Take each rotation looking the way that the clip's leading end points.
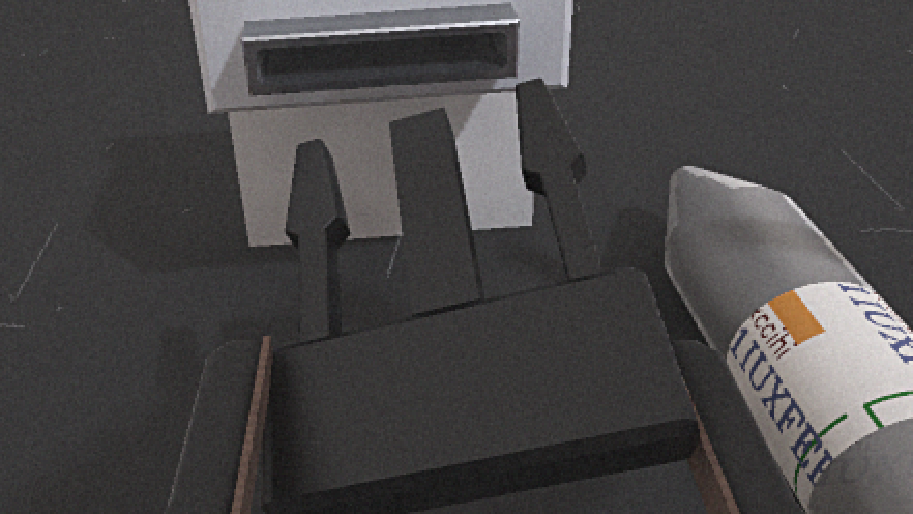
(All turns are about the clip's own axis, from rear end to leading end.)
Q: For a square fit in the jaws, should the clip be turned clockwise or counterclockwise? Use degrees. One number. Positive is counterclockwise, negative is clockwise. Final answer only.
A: -17.3
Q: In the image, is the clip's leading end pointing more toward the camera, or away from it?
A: away
